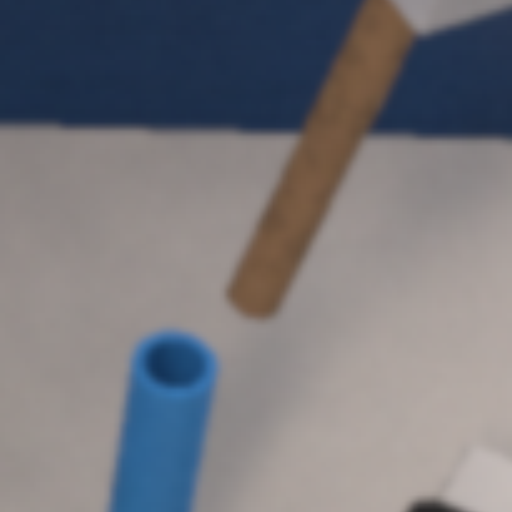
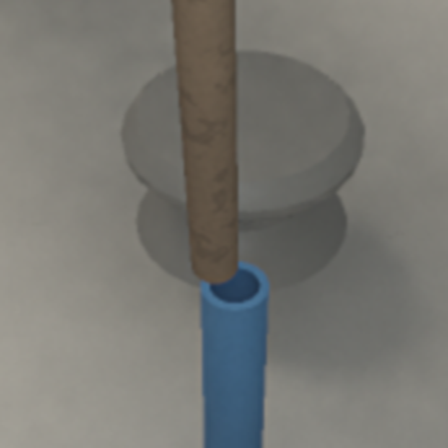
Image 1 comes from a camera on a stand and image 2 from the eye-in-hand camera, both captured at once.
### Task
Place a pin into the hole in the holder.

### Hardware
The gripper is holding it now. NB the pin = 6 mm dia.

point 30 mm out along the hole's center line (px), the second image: [236, 103]
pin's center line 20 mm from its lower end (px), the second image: [210, 170]
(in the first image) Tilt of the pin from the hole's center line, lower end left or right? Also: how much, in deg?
11° left
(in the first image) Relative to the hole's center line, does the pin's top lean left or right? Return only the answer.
right
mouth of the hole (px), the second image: [234, 285]
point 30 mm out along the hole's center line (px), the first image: [206, 179]
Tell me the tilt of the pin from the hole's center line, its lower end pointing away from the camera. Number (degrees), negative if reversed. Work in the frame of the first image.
-7
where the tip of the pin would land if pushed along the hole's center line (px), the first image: [239, 362]
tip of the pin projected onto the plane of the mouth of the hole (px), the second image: [215, 320]
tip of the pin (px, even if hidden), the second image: [215, 266]
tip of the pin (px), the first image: [250, 304]
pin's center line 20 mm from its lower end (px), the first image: [315, 171]
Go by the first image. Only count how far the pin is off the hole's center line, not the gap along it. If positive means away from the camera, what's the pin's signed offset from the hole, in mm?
+1.8 mm
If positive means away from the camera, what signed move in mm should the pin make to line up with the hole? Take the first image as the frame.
-1.8 mm
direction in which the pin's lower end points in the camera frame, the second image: [0.02, 0.46, 0.89]
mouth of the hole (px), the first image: [174, 363]
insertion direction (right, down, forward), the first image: [-0.05, 0.64, 0.77]
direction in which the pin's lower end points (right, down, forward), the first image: [-0.27, 0.68, 0.69]
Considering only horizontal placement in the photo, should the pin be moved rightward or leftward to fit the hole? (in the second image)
It should be moved rightward.
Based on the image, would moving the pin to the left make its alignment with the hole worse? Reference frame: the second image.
Yes
